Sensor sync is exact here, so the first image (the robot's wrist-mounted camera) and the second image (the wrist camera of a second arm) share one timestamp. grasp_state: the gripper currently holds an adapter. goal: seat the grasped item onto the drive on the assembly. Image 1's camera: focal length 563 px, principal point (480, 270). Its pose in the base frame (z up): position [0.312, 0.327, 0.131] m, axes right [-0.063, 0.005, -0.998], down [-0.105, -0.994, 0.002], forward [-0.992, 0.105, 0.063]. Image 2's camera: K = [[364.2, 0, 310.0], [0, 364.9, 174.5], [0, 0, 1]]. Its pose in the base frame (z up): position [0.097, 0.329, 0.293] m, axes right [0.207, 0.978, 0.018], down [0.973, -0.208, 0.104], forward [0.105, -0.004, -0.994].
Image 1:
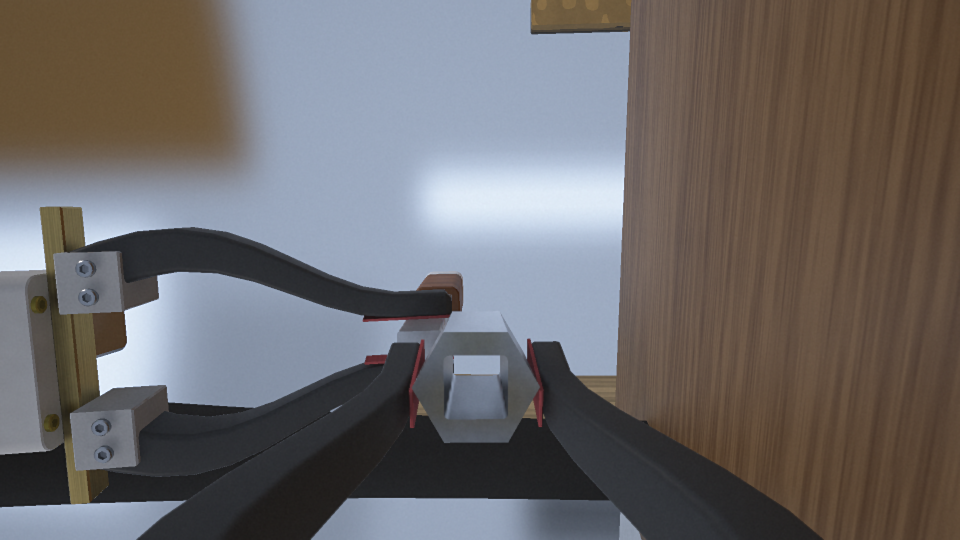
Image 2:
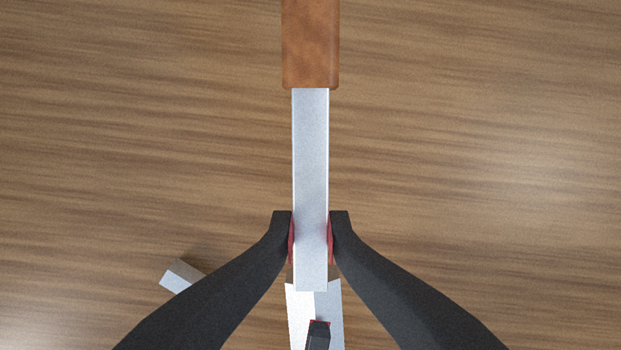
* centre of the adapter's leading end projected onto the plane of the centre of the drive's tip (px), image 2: (312, 265)
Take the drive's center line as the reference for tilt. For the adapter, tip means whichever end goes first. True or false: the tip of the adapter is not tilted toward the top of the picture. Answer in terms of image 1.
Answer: True
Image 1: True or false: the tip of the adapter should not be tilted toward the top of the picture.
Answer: False
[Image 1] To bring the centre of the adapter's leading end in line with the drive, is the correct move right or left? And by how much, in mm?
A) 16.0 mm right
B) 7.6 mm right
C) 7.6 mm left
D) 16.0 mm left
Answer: D
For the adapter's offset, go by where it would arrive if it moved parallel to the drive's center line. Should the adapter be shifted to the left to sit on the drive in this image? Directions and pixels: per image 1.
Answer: Yes
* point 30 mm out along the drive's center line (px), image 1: (407, 385)
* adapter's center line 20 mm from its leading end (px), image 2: (315, 316)
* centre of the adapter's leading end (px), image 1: (476, 351)
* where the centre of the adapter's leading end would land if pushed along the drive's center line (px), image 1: (476, 348)
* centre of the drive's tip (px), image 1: (420, 353)
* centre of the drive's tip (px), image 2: (310, 283)
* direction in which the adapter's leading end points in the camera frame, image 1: [0.00, -0.03, 1.00]
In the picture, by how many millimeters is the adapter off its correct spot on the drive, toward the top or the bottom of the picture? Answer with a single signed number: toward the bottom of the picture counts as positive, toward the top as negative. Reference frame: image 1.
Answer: -1.1 mm
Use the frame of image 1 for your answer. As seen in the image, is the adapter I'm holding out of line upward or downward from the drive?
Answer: upward
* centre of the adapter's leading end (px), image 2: (312, 273)
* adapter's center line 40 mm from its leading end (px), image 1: (475, 385)
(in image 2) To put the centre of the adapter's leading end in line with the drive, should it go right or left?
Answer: left
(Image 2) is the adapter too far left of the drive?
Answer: no
